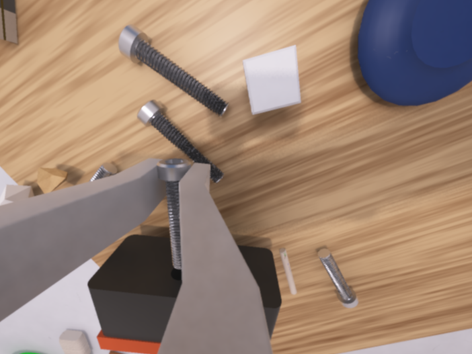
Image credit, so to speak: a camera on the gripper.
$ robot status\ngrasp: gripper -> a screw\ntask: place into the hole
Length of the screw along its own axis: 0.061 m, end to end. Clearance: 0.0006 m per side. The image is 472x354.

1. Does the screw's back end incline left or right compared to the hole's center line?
left
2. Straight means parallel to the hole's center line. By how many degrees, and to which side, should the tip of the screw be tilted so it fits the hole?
2° to the left
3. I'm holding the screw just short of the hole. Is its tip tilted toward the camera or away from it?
Toward the camera.
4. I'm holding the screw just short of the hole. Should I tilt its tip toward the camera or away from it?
Away from the camera.
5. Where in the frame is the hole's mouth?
(180, 272)
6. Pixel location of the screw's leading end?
(181, 263)
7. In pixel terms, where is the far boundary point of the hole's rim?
(180, 265)
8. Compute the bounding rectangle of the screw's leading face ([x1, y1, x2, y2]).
[173, 258, 189, 269]
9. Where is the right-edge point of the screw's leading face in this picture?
(189, 262)
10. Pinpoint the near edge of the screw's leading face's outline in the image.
(181, 269)
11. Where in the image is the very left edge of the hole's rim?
(170, 273)
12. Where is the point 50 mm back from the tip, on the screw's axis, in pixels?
(175, 183)
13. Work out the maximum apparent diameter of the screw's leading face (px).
17 px
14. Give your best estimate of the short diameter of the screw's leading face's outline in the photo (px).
11 px
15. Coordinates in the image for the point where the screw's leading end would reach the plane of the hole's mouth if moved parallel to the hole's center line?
(181, 272)
